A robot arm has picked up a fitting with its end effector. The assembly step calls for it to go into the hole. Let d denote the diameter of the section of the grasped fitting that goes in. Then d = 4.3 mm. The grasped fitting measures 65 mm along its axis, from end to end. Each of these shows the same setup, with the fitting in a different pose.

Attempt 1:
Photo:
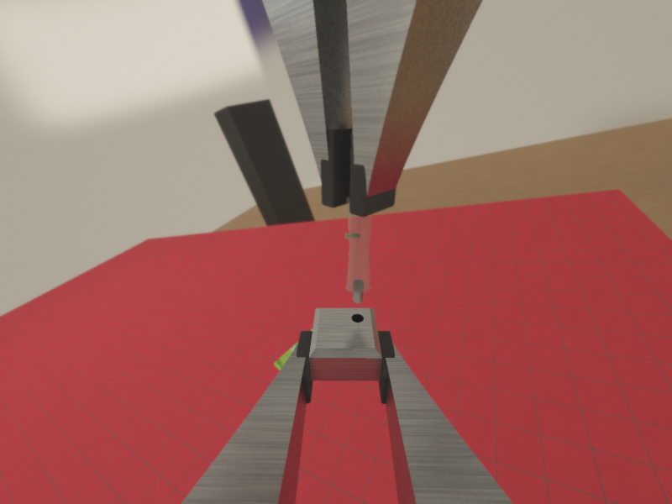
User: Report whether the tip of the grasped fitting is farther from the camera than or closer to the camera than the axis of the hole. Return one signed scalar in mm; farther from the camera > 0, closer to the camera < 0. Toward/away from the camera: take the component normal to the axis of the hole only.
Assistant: 0
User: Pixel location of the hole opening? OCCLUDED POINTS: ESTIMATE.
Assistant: [357, 318]

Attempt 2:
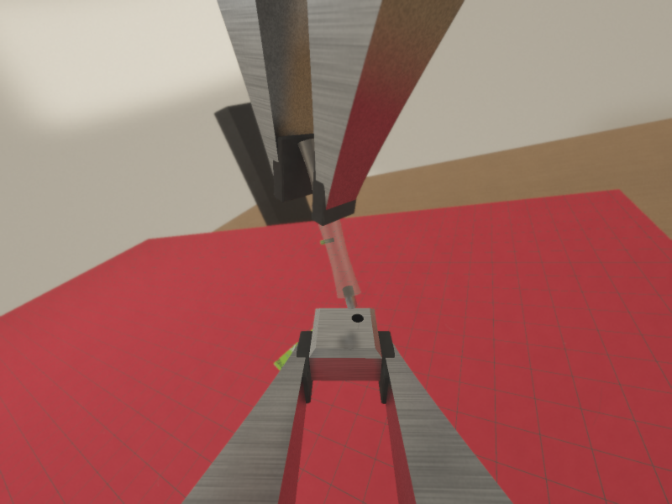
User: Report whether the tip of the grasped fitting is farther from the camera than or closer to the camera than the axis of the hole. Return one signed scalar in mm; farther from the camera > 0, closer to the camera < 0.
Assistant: -2
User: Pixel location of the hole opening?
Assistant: [357, 318]

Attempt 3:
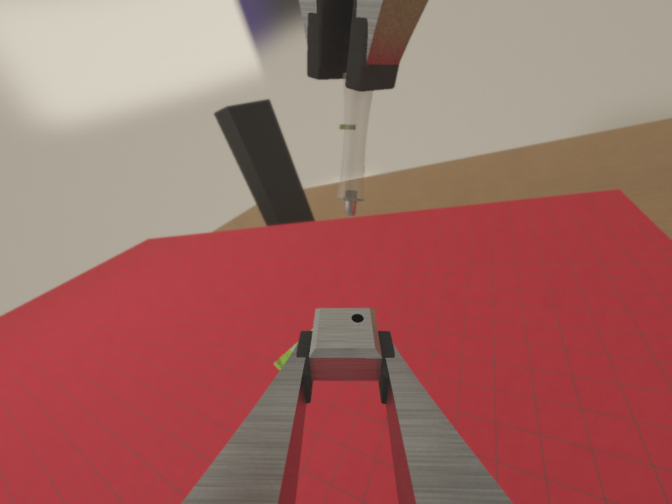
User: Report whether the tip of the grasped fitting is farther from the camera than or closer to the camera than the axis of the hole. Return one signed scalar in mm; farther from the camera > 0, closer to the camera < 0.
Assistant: 7
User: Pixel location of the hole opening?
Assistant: [357, 318]

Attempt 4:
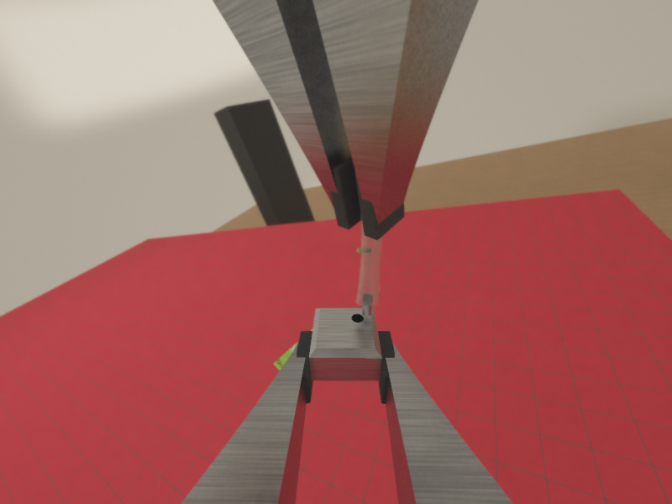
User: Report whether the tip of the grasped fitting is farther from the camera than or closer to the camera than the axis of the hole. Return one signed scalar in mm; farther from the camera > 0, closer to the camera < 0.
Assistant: 1
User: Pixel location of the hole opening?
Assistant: [357, 318]

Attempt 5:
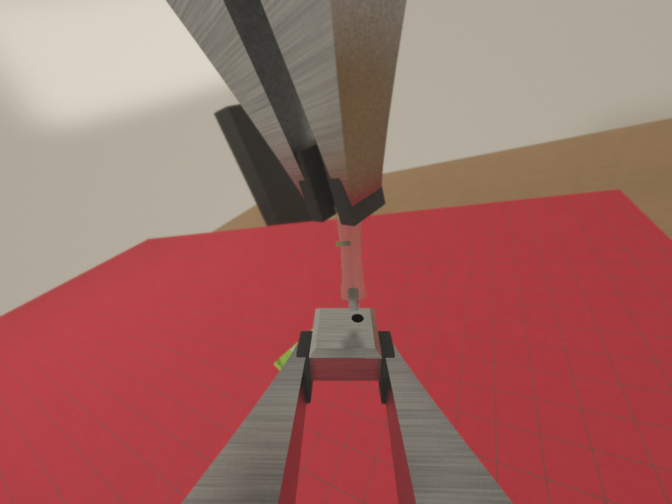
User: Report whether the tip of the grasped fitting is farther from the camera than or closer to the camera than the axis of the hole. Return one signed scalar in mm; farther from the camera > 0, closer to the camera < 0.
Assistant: -2
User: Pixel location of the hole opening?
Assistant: [357, 318]

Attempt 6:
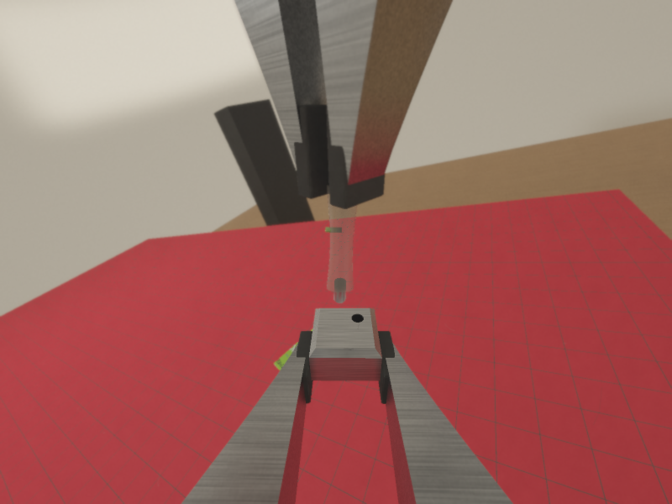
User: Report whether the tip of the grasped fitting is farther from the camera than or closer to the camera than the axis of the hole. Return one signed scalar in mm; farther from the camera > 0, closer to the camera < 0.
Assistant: -8
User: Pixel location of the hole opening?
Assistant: [357, 318]

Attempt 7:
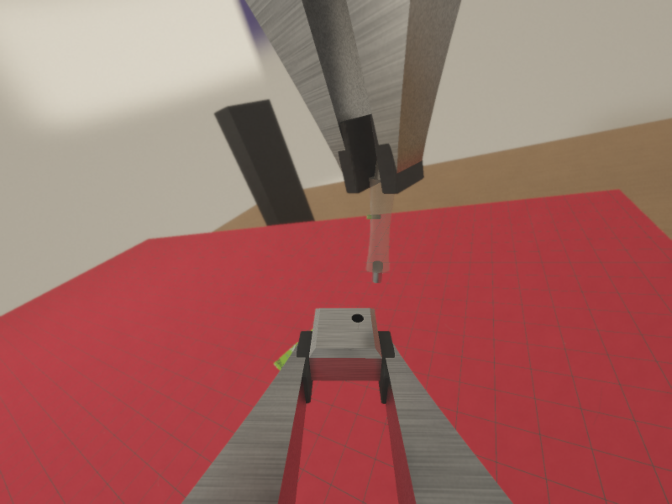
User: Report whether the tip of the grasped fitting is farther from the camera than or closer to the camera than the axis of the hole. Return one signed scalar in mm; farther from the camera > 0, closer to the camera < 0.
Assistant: 9
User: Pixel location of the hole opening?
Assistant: [357, 318]

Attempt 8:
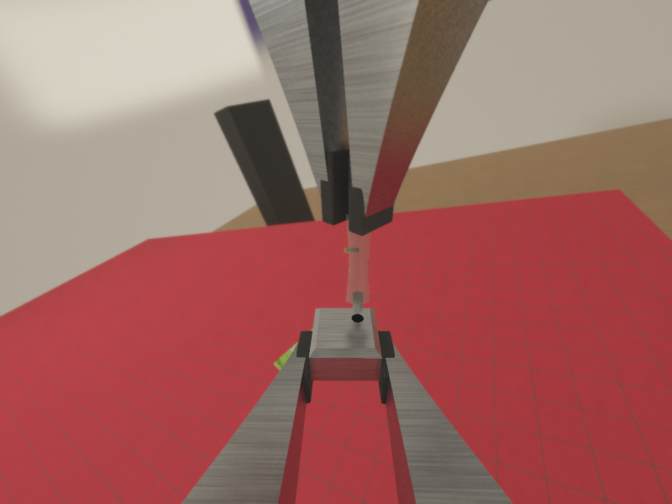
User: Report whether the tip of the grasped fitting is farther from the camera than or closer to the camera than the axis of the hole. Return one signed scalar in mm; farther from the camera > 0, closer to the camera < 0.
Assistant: 0
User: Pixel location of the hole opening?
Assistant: [357, 318]
